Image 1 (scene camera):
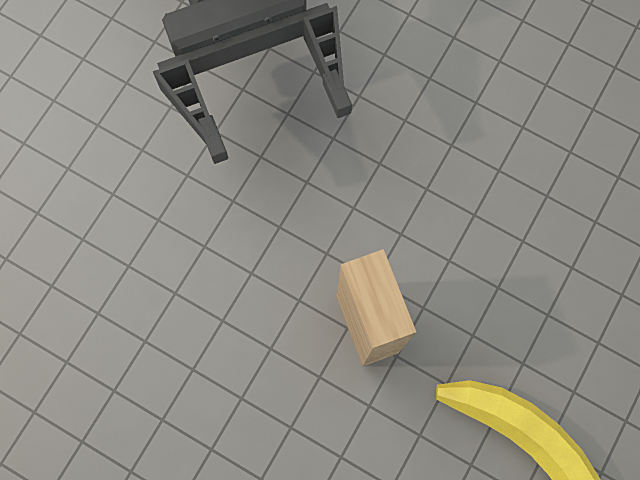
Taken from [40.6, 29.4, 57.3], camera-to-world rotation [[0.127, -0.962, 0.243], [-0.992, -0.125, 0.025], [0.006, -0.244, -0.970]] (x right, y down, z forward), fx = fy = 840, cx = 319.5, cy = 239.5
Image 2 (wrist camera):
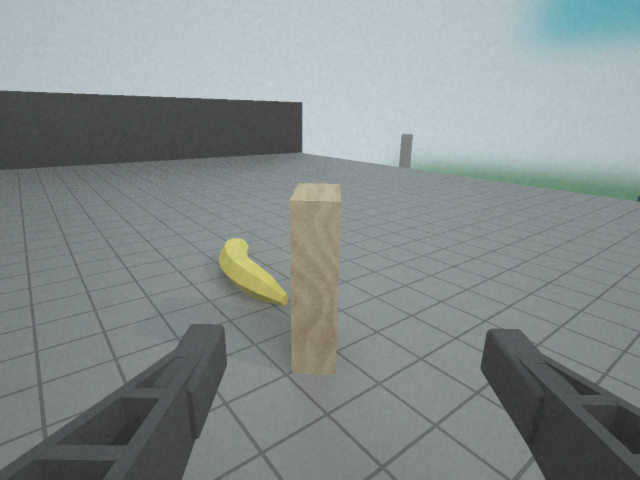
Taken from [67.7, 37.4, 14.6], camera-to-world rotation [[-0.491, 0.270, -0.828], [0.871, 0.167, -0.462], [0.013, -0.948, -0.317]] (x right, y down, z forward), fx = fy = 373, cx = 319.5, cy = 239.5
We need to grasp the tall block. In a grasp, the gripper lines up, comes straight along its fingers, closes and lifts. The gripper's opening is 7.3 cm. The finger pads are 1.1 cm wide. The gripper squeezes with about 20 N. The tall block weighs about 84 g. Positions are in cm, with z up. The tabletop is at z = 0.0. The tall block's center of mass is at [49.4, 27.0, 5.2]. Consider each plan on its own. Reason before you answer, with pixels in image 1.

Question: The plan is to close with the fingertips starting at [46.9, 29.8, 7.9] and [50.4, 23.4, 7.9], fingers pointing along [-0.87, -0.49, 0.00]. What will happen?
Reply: Open fingertips: [322, 341] and [436, 296]
Their height above the table: 7.9 cm
Way in: clear.
The fingers overlap it by 3.4 cm from their tips.
Width at the pads: 2.6 cm
Once gripped, the pads press on it head-on.
Weight: about 84 g
Center of mass: [372, 312]
The pads can hold that.
Answer: It's held firmly, and lifts cleanly.

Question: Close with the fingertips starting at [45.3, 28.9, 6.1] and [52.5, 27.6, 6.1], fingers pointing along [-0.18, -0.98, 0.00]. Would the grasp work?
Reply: Open fingertips: [333, 373] and [368, 260]
Their height above the table: 6.1 cm
Way in: clear.
The fingers overlap it by 1.4 cm from their tips.
They meet a corner or a slope.
That's too steep for friction to hold.
Answer: No.

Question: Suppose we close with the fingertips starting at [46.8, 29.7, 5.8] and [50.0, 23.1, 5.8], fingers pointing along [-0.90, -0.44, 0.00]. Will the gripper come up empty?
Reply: Open fingertips: [323, 346] and [435, 308]
Their height above the table: 5.8 cm
Way in: clear.
The fingers overlap it by 3.7 cm from their tips.
Width at the pads: 2.5 cm
Once gripped, the pads press on it head-on.
Weight: about 84 g
Center of mass: [372, 312]
The pads can hold that.
Answer: No

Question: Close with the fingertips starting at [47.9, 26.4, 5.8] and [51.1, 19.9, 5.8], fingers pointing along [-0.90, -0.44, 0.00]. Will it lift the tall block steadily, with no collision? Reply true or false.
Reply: Open fingertips: [378, 336] and [488, 298]
Their height above the table: 5.8 cm
Way in: a finger hits the tall block at [355, 277].
Answer: false

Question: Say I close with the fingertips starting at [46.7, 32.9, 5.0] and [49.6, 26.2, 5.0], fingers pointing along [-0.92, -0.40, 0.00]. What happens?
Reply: Open fingertips: [272, 343] and [384, 311]
Their height above the table: 5.0 cm
Way in: a finger hits the tall block at [377, 267].
Answer: A finger hits the tall block on the way in.
